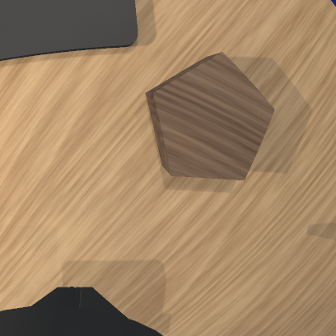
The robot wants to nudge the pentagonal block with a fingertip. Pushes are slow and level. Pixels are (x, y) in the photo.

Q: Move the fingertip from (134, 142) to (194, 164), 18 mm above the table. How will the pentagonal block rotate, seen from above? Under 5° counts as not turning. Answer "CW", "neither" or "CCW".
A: CCW

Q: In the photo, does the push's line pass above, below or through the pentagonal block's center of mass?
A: Below it

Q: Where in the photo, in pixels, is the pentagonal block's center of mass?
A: (209, 120)
